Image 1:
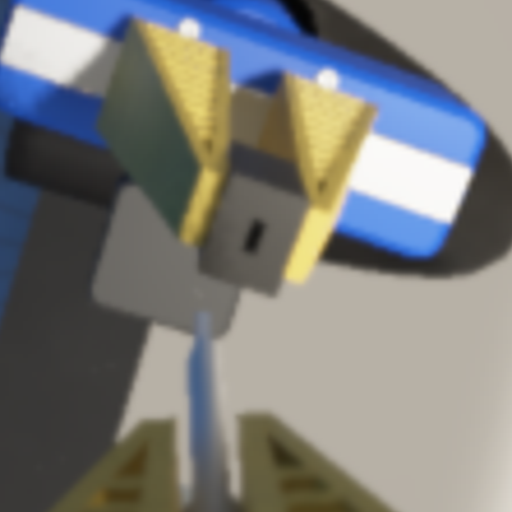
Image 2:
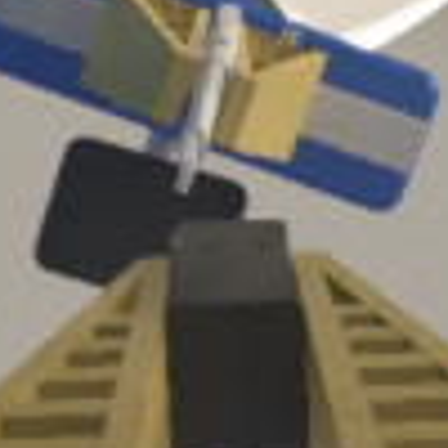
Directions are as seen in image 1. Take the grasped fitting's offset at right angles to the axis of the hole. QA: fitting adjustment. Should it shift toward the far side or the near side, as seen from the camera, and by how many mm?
Near side, 3.6 mm
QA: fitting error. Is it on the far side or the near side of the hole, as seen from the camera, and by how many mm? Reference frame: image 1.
Far side, 3.6 mm
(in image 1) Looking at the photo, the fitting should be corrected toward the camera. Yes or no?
Yes
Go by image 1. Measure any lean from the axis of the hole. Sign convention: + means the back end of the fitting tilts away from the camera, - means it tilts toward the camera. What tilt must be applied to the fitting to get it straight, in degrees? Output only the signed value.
-11.7
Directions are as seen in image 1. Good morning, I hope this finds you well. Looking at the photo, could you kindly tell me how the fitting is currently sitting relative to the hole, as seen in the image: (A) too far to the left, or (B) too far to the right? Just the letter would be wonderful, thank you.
A
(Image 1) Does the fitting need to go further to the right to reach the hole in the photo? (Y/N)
Y
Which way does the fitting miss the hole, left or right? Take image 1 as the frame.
left
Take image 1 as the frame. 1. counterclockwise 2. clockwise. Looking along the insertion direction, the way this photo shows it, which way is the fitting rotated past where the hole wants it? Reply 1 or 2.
1
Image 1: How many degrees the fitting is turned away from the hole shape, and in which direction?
14.1° counterclockwise
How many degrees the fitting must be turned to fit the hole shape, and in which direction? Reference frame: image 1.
14.1° clockwise
